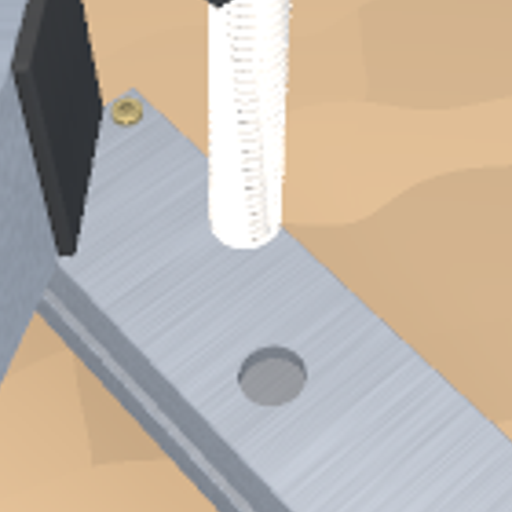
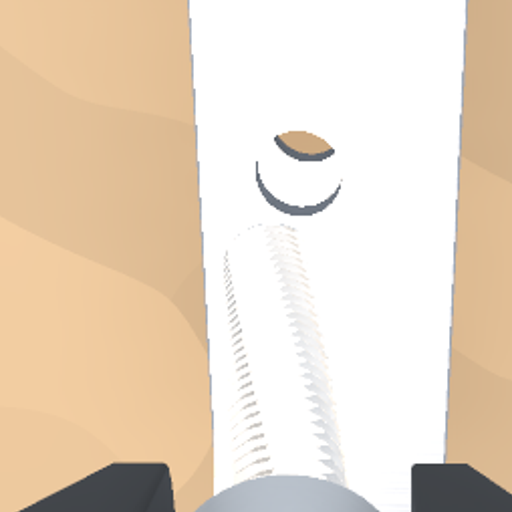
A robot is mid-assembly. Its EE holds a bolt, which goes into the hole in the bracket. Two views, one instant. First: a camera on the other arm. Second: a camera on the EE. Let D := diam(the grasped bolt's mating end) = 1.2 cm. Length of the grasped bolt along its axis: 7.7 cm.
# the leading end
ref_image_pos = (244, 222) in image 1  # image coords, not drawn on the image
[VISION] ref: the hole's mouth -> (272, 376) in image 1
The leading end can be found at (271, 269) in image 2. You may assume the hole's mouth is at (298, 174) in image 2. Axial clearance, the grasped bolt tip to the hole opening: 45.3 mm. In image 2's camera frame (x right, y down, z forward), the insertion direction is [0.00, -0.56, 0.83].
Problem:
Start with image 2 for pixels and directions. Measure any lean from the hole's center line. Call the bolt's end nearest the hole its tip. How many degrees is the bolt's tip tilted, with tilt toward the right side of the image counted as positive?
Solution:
-5°
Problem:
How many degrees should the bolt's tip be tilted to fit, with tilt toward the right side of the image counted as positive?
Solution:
5°
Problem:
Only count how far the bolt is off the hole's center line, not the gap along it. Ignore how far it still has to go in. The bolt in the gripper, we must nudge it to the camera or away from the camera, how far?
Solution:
Away from the camera, 4 mm.
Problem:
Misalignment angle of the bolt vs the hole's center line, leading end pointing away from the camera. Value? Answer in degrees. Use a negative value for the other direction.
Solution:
2
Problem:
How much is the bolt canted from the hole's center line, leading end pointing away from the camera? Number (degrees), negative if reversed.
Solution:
2
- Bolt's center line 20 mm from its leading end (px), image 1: (246, 141)
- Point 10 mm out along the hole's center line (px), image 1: (270, 347)
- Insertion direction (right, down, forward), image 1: [-0.02, 0.67, 0.74]
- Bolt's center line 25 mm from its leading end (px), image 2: (276, 360)
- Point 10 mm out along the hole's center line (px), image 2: (294, 197)
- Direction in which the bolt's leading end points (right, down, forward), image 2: [-0.10, -0.56, 0.83]
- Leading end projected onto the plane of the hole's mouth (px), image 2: (296, 148)
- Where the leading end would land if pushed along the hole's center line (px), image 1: (258, 364)
